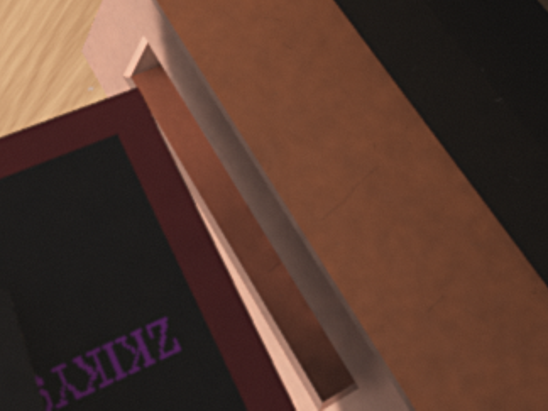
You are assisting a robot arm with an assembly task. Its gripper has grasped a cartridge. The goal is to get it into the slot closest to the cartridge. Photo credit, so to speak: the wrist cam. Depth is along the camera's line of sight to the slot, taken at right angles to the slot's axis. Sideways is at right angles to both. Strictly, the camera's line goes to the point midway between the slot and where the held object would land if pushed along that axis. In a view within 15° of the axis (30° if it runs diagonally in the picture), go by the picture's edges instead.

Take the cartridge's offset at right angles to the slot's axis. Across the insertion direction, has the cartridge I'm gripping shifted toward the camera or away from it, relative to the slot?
It has shifted toward the camera.
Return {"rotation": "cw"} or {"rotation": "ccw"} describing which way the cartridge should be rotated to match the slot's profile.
{"rotation": "ccw"}
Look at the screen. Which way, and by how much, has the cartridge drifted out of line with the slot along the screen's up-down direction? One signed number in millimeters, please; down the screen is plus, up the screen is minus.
+5.3 mm
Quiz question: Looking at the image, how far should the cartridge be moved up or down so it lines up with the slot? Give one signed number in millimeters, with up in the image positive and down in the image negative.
+5.3 mm
